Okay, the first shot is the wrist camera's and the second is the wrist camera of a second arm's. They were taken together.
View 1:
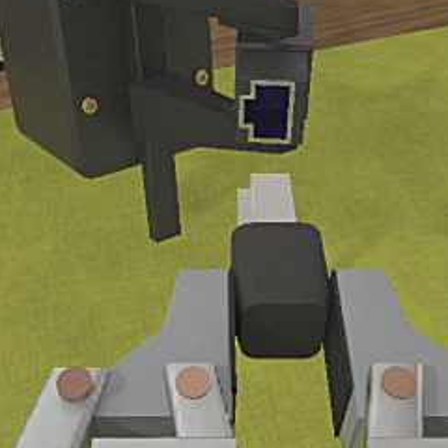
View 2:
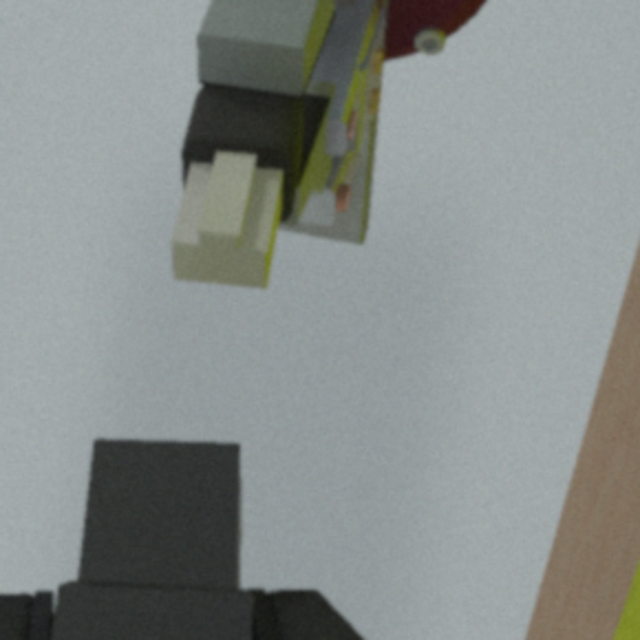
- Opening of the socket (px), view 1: [271, 112]
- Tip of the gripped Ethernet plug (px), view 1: [268, 198]
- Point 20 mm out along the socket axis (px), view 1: [269, 156]
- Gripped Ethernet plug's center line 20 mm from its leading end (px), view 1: [276, 274]
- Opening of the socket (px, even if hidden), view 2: [170, 473]
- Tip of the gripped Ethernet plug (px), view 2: [219, 266]
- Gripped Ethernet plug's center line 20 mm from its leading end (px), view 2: [242, 159]
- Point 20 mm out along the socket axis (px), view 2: [180, 322]
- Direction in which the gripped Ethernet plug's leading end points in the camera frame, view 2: [-0.21, 0.69, -0.69]
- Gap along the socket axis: 28.5 mm
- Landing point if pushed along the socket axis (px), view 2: [209, 475]
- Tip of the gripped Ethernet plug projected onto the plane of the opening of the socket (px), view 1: [270, 130]
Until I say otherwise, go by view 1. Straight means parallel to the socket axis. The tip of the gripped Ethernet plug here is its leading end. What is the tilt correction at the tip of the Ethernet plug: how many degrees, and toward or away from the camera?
7° away from the camera
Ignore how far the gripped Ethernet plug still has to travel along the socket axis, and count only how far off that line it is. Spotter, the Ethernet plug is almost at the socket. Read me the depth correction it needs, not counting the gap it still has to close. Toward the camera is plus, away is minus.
+4.1 mm
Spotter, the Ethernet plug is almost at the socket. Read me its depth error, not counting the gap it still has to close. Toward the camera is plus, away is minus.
-4.1 mm
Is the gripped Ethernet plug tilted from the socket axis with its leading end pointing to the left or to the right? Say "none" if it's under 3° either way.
Left
